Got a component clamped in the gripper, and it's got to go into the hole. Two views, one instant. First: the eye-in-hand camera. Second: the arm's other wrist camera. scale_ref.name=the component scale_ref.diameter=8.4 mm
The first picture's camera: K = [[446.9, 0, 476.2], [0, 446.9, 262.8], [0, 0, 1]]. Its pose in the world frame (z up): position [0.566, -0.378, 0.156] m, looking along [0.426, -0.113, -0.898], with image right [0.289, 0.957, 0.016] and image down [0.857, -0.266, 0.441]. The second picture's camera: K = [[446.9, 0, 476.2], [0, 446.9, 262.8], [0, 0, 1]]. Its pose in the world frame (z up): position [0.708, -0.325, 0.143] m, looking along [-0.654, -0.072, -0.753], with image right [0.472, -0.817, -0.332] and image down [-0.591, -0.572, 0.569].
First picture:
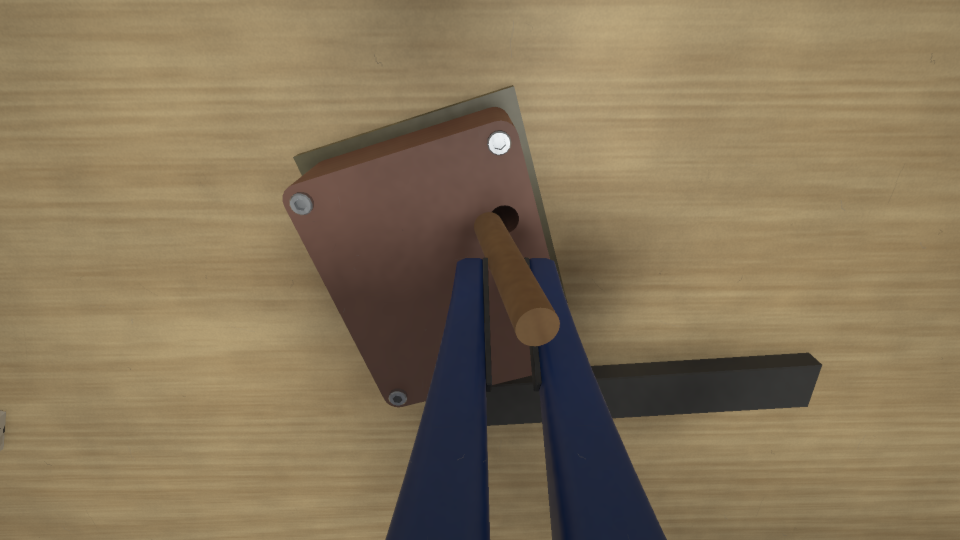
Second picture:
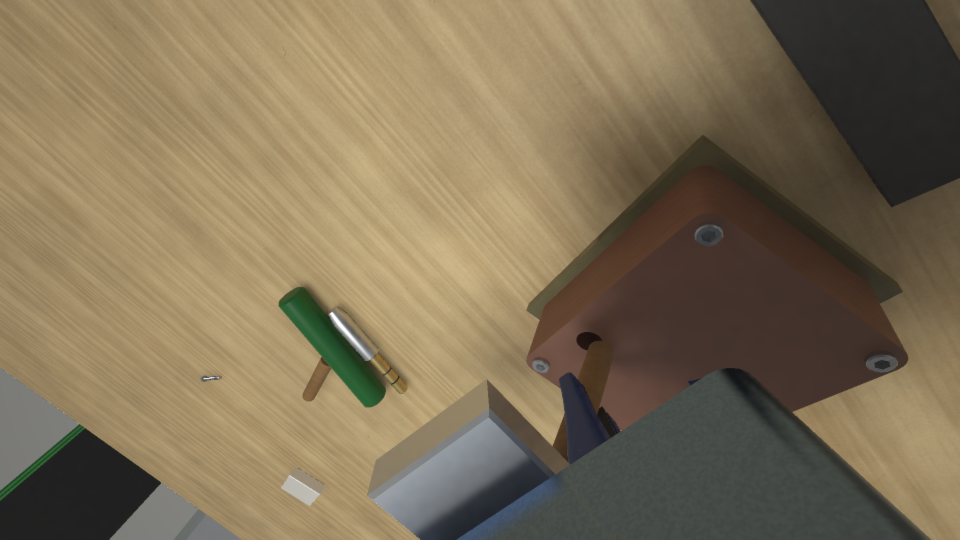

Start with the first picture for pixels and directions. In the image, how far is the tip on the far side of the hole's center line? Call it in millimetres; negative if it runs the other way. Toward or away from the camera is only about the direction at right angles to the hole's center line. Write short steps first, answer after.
The first picture: tip at x=488, y=225, hole at x=504, y=219
The second picture: tip at x=601, y=351, hole at x=589, y=341
Let g be the gap along the axis, d the offset away from the first picture's camera, and s the offset to the right in the first picture
s ≈ -4.8 mm
In the first picture it looks 0.8 mm out along the axis: 0.36 g + 0.93 d + 0.05 s = 0.8
In the second picture it looks 2.1 mm out along the axis: 0.71 g - 0.55 d - 0.43 s = 2.1
Solving: g = 0.7 mm, d = 0.8 mm
So: 0.8
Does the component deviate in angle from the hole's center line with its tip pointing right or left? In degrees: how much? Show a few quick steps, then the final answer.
Tip at x=488, y=225
50 mm back along its center line: x=533, y=318
If it were straight, that would be at x=498, y=322
The difference has a component of 34.9 px right
At about 5.27 px/mm, that's 34.9 / 5.27 = 6.6 mm
Its rear end leans asin(6.6 / 50) = 8° that way, so its tip points left
So: left, 8°
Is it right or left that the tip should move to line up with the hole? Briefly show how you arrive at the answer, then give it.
Tip at x=488, y=225, hole at x=504, y=219
Gap along the axis ≈ 0.7 mm
Pushed straight in, it lands at x=488, y=225
Its miss has a component of 16.6 px left
Scale that way ≈ 3.44 px/mm
Offset = 16.6 / 3.44 = 4.8 mm
So: right
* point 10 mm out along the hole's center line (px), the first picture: x=506, y=232
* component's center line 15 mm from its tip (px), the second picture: x=591, y=382
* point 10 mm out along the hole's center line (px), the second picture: x=585, y=364
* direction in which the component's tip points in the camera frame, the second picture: [0.42, -0.47, 0.77]
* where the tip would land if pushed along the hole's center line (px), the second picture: x=601, y=349
